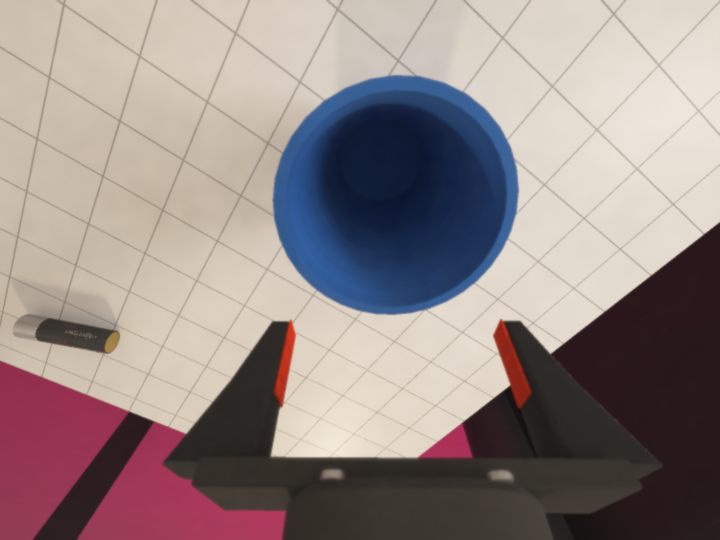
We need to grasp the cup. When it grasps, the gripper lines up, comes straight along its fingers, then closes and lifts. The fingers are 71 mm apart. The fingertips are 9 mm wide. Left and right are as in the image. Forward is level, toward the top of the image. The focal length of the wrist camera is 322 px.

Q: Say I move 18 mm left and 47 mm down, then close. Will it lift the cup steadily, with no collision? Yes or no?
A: No

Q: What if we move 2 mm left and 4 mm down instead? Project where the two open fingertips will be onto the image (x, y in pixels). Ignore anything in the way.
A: (292, 320) and (487, 319)

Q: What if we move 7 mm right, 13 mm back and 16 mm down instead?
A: (320, 329) and (491, 329)

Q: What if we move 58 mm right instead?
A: (458, 329) and (663, 328)

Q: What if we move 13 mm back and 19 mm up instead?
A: (286, 398) and (509, 399)
